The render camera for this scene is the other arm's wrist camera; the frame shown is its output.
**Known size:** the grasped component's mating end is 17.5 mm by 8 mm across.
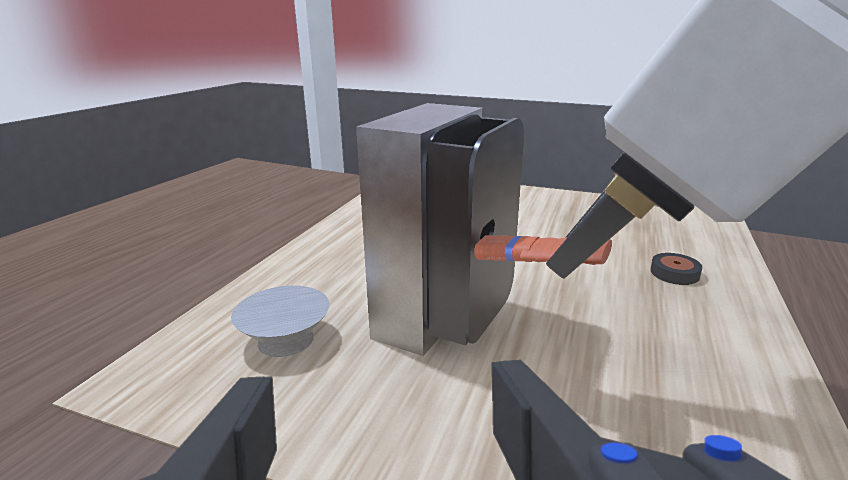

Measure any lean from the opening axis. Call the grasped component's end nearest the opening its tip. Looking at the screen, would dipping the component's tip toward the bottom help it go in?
No
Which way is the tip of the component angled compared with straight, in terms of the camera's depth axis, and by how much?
Away from the camera, 6°
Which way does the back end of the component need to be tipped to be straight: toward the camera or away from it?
The back end needs to be tipped away from the camera.
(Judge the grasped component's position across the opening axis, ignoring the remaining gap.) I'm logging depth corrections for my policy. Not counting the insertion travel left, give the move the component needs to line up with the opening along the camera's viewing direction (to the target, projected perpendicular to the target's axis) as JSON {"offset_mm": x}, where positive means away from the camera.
{"offset_mm": 11.3}
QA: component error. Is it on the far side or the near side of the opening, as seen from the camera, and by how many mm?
Near side, 11.3 mm
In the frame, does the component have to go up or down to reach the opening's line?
It has to go up in the frame.
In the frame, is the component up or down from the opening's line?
It's down from the line in the frame.
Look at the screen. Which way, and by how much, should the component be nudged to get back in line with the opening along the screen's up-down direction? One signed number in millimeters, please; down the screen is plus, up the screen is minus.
-7.6 mm
